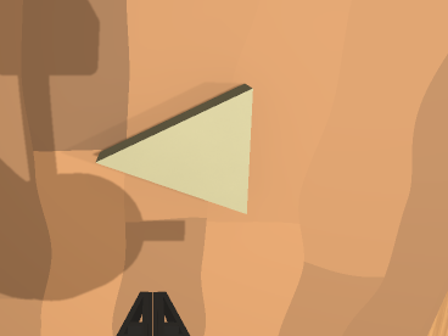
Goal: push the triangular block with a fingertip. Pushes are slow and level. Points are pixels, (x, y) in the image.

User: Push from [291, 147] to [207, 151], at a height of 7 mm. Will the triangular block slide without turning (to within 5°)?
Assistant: Yes.
